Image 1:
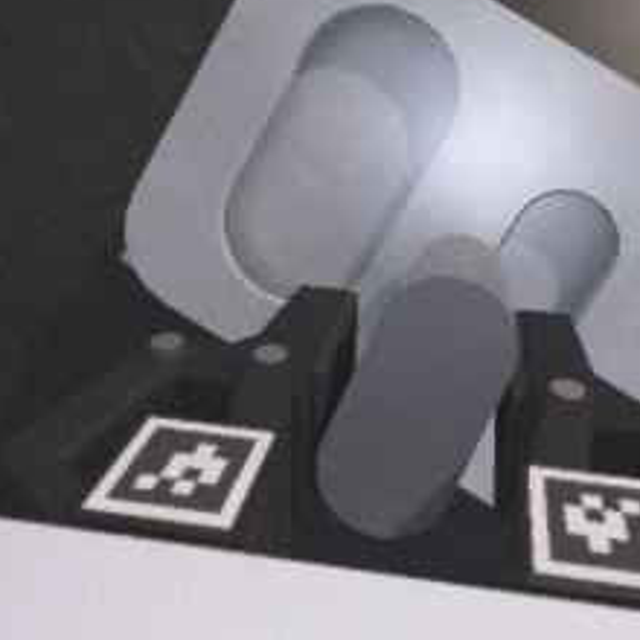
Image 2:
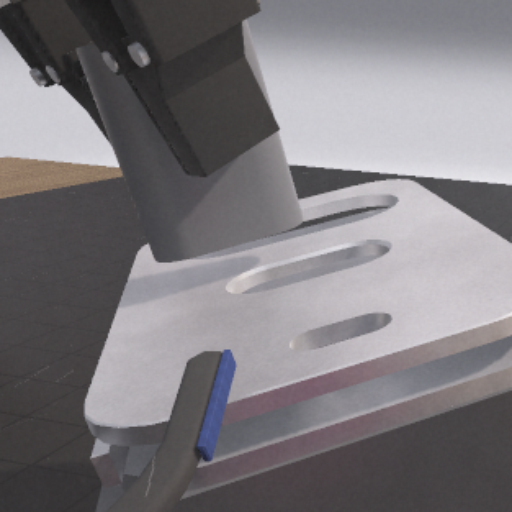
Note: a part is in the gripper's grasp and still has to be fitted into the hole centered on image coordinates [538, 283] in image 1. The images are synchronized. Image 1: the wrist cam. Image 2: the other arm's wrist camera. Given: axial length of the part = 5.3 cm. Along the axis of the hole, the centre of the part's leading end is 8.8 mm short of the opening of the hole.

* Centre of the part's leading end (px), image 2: (231, 238)
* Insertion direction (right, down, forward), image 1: [0.10, -0.11, 0.99]
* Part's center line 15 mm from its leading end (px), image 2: (213, 184)
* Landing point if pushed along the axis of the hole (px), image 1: (439, 314)
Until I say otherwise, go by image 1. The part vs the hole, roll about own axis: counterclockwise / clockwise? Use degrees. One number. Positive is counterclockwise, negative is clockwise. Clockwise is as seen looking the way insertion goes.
6
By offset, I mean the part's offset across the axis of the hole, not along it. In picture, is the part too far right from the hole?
No
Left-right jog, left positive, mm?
-22 mm
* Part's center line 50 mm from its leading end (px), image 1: (416, 403)
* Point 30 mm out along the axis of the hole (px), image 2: (277, 152)
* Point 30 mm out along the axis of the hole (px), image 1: (552, 312)
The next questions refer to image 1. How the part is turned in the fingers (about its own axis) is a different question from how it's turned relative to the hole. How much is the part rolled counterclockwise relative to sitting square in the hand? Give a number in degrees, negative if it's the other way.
-20
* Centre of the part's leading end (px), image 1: (437, 323)
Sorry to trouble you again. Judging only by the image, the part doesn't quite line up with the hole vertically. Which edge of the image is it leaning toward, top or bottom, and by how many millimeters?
Bottom, 7 mm
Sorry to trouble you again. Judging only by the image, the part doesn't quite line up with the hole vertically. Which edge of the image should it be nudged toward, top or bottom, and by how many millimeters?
Top, 7 mm
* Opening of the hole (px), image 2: (310, 265)
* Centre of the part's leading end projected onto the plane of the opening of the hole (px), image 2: (241, 268)
